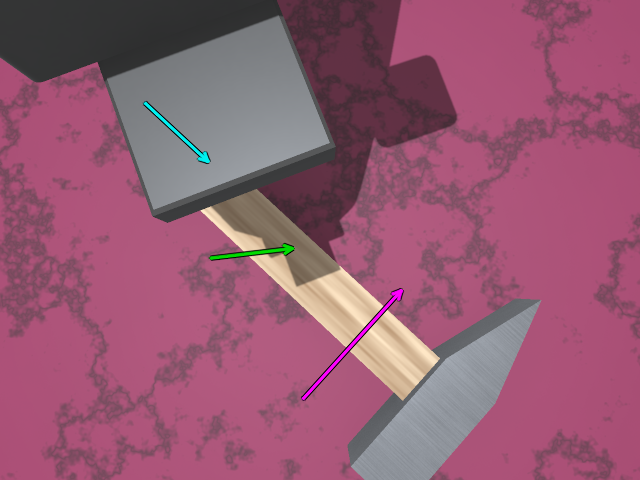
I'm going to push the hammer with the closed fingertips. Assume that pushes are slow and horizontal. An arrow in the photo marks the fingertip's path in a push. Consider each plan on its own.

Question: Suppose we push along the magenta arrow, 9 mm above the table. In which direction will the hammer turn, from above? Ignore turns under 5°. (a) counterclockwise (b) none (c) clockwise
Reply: c

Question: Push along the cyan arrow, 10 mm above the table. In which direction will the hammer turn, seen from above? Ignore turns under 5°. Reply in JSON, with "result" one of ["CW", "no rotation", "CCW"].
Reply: {"result": "no rotation"}
